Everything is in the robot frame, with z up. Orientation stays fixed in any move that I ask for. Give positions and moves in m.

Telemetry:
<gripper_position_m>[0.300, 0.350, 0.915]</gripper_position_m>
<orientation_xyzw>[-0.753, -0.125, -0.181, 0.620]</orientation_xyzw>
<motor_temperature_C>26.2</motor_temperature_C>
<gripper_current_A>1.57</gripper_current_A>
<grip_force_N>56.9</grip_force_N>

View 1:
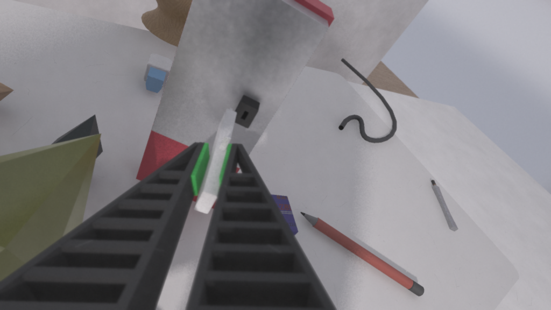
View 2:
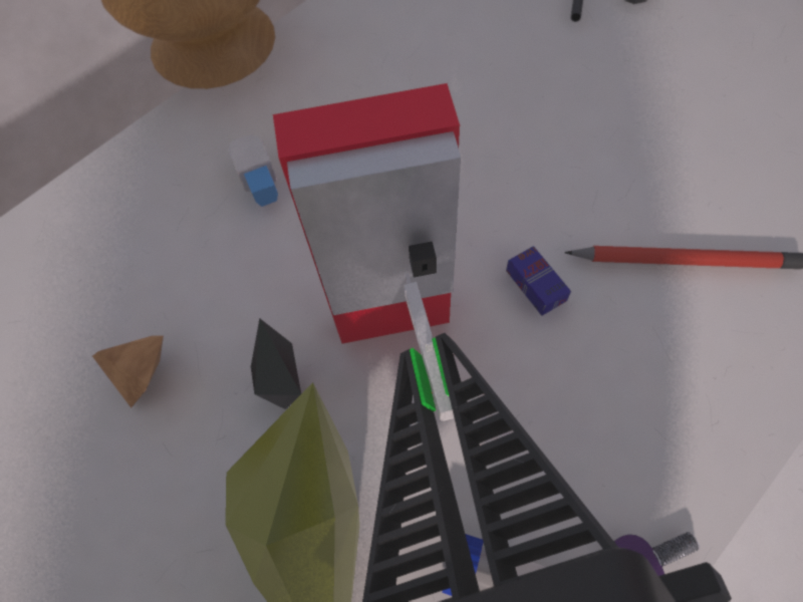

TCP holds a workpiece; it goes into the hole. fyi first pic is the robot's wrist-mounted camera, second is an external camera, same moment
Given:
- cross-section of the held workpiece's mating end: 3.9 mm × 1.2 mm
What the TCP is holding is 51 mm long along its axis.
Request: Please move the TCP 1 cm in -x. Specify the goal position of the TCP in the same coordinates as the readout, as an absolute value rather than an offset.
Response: [0.290, 0.350, 0.915]
